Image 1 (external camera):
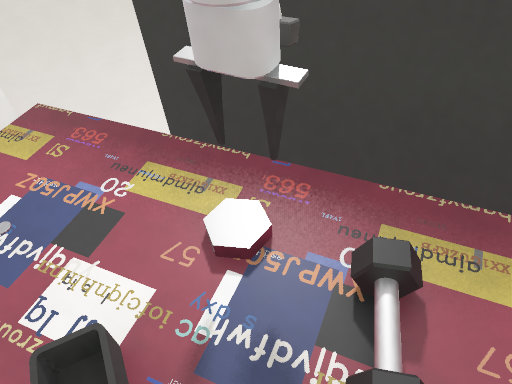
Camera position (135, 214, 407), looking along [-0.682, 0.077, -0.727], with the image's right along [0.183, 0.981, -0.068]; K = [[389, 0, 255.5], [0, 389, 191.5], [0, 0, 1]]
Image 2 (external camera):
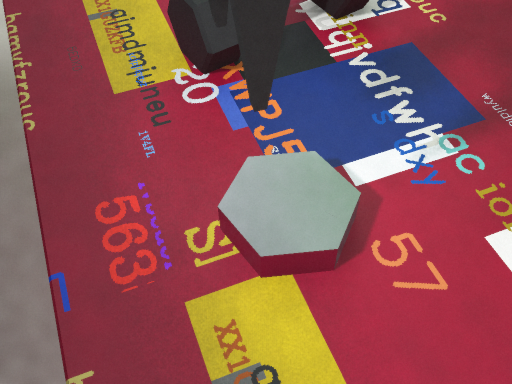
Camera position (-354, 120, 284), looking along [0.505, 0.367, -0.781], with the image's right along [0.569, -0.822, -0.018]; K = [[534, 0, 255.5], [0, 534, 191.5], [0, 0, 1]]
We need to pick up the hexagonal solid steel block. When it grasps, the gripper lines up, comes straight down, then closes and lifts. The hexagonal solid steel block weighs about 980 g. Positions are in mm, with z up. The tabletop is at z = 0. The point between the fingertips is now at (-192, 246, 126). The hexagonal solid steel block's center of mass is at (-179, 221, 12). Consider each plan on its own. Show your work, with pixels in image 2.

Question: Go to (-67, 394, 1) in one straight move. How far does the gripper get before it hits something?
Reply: Path of the gripper's tip: (237, 62) to (191, 44)
Height above the table: 126 mm to 1 mm
After 135 mm, a finger hits the dumbbell at (196, 18).
Answer: About 135 mm

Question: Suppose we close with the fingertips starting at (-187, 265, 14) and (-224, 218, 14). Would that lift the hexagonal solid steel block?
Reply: Open fingertips: (226, 187) and (252, 263)
Their height above the table: 14 mm
Way in: a finger hits the hexagonal solid steel block at (257, 252).
Answer: No
